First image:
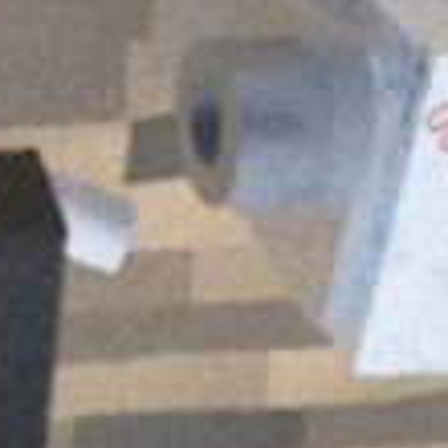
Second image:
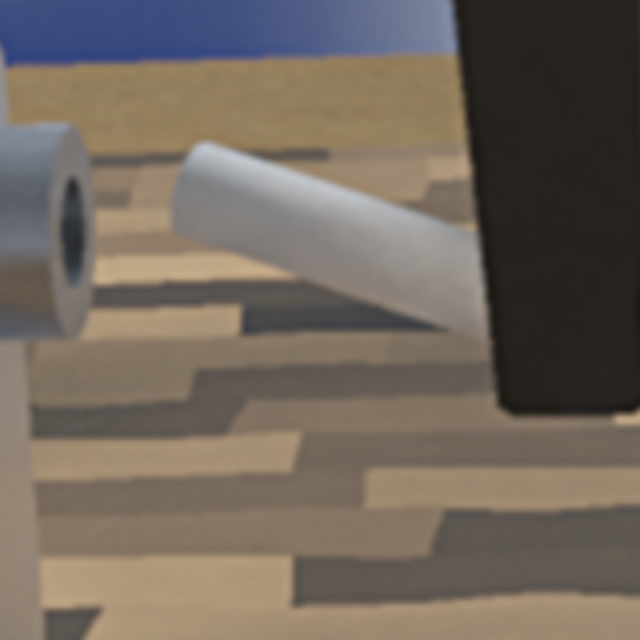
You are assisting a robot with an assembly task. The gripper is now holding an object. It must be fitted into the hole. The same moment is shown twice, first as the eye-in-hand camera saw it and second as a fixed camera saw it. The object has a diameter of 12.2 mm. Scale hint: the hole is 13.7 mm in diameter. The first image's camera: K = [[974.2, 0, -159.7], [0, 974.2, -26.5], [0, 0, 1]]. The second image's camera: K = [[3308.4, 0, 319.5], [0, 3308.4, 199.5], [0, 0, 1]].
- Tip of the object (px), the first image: (121, 236)
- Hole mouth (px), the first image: (204, 121)
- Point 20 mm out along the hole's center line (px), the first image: (76, 123)
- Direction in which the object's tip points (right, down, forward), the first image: [0.93, 0.34, -0.12]
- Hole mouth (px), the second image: (73, 232)
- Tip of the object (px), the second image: (192, 189)
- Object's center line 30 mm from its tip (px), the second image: (406, 262)
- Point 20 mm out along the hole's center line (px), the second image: (237, 231)
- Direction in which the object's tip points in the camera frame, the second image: [-0.89, -0.30, 0.34]
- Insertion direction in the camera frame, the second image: [-0.99, 0.01, 0.14]
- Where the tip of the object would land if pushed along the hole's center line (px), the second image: (109, 190)
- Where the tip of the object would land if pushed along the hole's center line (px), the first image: (186, 235)
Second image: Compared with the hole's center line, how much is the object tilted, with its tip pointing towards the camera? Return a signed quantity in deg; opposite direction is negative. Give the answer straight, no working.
-12
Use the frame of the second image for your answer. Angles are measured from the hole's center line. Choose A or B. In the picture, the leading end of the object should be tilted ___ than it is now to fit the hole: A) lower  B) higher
A
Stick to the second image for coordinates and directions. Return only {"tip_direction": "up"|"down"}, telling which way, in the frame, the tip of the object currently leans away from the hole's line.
{"tip_direction": "up"}
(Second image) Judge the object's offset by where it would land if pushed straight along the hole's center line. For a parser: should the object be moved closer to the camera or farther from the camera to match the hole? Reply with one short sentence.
It should be moved closer to the camera.
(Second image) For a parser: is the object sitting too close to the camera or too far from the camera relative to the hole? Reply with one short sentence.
It is too far from the camera.
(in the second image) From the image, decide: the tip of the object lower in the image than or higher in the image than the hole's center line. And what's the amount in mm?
Higher, 5.2 mm
